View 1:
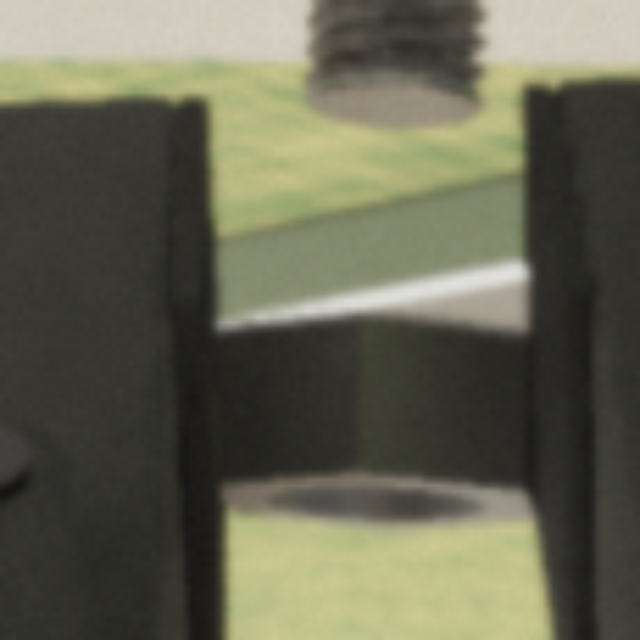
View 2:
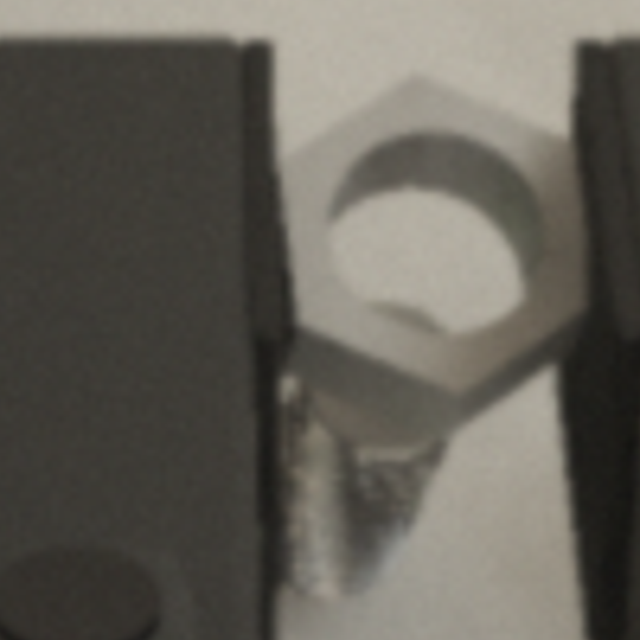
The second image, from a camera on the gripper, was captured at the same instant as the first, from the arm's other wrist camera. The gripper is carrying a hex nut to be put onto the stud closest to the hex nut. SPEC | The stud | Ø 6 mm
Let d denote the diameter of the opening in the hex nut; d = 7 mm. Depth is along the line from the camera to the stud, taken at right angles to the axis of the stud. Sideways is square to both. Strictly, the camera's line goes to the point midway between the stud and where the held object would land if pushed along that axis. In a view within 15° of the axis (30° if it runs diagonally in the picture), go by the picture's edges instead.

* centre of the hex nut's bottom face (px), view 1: [382, 341]
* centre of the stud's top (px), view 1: [394, 108]
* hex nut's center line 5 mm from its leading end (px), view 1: [376, 500]
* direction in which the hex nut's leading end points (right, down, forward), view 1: [0.03, -0.97, 0.23]
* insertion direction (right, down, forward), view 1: [0.04, -0.97, 0.23]
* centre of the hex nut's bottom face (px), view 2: [416, 288]
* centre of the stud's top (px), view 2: [385, 376]
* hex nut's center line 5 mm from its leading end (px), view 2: [436, 232]
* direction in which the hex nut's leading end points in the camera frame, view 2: [-0.08, 0.36, 0.93]
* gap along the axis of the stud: 0.7 cm
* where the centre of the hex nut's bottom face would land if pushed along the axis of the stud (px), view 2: [387, 364]
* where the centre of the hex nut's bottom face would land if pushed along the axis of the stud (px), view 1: [390, 111]
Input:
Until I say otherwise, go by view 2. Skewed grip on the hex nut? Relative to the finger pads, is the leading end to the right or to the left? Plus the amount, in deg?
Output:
4.5 deg left
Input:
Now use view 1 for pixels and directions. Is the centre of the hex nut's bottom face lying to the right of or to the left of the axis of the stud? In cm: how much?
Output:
0.0 cm
